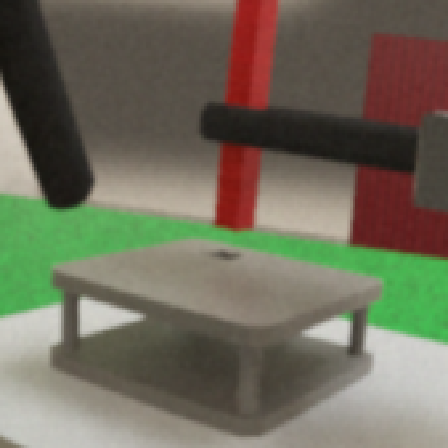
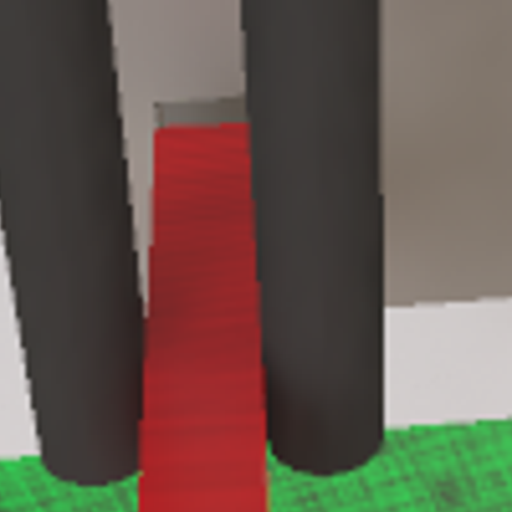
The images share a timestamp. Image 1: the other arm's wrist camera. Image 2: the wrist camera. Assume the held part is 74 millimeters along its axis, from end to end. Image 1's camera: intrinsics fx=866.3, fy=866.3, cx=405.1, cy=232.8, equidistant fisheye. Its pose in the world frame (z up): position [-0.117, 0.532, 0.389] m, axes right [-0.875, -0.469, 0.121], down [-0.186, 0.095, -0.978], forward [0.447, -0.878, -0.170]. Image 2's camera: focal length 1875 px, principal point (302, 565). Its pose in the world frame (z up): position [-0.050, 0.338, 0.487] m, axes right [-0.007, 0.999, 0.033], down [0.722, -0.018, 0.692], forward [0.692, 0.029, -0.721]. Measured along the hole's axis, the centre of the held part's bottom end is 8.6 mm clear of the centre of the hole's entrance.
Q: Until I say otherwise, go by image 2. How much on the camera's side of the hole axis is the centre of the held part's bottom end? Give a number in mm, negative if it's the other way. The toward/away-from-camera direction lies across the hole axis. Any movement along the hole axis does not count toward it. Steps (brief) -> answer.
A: Image 2: leading end at (208, 167), hole at (210, 143)
Image 1: leading end at (234, 228), hole at (224, 254)
Let g be the gap along the axis, d the offset away from image 2's camera, and s the offset to the right in image 2
s ≈ -0.2 mm
In image 2 it looks 2.0 mm out along the axis: 0.52 g + 0.86 d = 2.0
In image 1 it looks 8.1 mm out along the axis: 0.98 g + 0.14 d - 0.16 s = 8.1
Solving: g = 8.6 mm, d = -2.9 mm
Answer: 2.9
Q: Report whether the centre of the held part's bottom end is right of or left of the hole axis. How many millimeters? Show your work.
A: Leading end at (208, 167), hole at (210, 143)
Gap along the axis ≈ 8.6 mm
Pushed straight in, it lands at (208, 116)
Its miss has a component of 2.5 px left
Scale that way ≈ 10.73 px/mm
Offset = 2.5 / 10.73 = 0.2 mm
Answer: 0.2 mm left
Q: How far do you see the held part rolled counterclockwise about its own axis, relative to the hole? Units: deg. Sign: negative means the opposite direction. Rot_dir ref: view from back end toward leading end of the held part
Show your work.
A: Across its leading end, its midline runs from (159, 169) to (257, 164)
Matched to the hole, that would run from (159, 171) to (256, 162)
So it's rolled about 2° clockwise
Answer: -2
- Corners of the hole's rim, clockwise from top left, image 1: (203, 253), (220, 250), (244, 255), (227, 259)
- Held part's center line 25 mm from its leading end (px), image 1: (242, 143)
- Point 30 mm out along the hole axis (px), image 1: (233, 154)
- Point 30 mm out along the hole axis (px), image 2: (210, 336)
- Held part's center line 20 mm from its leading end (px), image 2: (207, 298)
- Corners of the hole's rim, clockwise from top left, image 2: (156, 104), (254, 96), (263, 181), (168, 188)
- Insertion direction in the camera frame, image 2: [-0.03, -0.69, 0.72]
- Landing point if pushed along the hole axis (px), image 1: (231, 256)
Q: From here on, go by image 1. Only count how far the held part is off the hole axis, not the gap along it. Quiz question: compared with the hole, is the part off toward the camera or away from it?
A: Toward it
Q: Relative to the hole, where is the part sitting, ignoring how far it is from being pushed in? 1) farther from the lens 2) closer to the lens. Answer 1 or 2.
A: 2
